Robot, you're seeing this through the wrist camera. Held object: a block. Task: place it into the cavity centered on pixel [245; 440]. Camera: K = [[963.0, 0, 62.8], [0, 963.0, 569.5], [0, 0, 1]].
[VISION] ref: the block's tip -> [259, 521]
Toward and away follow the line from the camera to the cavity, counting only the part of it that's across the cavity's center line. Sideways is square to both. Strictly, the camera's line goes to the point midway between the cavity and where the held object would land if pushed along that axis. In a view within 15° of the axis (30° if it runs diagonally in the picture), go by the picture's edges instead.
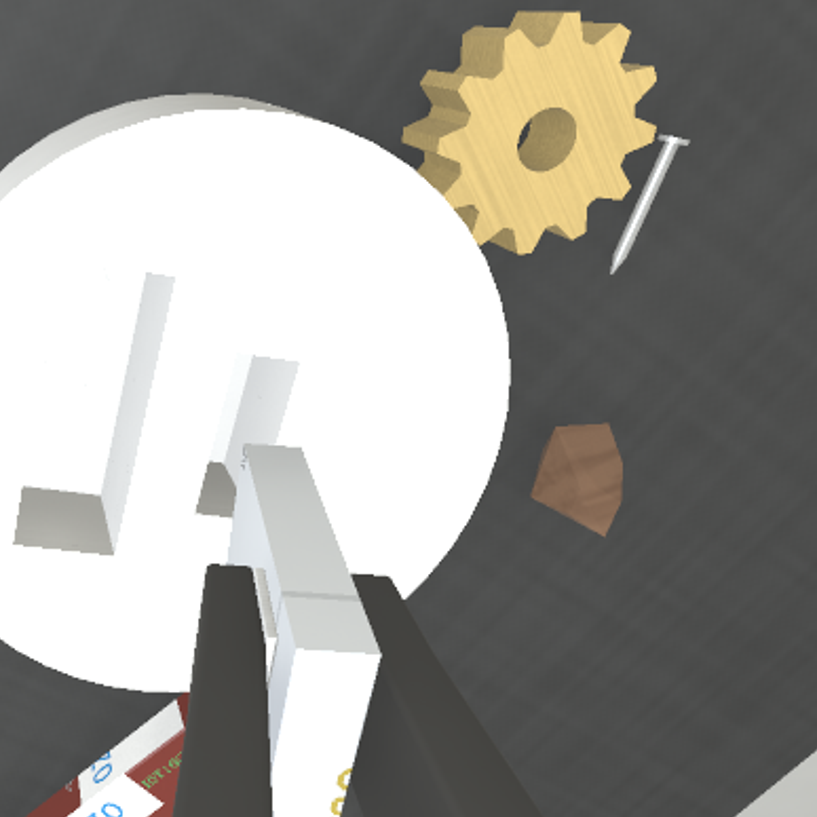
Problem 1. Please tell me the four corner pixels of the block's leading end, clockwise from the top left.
[243, 442], [301, 446], [274, 594], [221, 590]
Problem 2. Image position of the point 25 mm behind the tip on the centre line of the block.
[276, 588]
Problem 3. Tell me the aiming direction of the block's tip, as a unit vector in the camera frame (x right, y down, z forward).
[0.06, -0.50, 0.86]
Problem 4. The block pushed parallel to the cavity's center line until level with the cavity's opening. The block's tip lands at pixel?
[246, 496]
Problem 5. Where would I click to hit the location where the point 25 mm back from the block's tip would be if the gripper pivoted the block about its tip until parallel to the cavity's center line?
[295, 588]
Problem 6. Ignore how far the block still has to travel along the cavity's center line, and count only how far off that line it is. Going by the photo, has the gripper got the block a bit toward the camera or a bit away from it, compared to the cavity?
A bit away from the camera, 11.3 mm.
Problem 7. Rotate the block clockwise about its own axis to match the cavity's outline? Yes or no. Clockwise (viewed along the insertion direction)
Yes
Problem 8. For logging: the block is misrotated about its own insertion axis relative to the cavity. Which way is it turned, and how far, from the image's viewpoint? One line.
counterclockwise 7 degrees
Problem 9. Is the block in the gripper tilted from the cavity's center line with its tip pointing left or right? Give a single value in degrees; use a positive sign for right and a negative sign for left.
6
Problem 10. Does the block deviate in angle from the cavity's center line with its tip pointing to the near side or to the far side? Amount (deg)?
4° to the far side
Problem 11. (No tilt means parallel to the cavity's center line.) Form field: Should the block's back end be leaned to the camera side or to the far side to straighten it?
The back end should be leaned 4° to the far side.
